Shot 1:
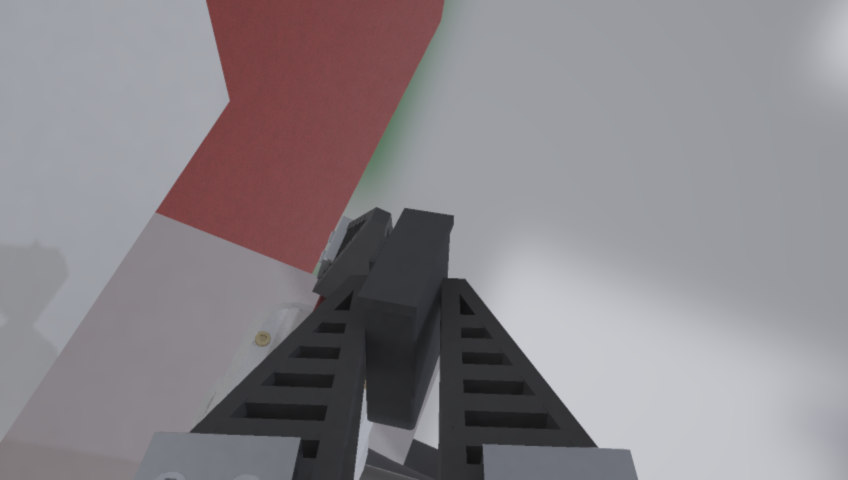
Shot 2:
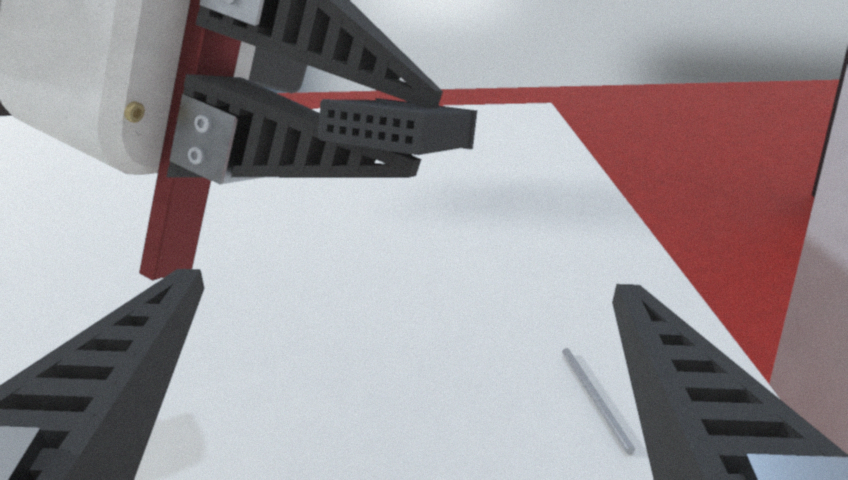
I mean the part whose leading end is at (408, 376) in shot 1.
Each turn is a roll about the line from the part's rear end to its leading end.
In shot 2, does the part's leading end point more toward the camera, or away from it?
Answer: Toward

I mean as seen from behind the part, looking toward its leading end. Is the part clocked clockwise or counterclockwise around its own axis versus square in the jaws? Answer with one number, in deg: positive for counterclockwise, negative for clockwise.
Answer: -13

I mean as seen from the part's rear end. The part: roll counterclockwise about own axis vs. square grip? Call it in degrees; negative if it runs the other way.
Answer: -13

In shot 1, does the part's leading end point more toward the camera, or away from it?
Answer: Away
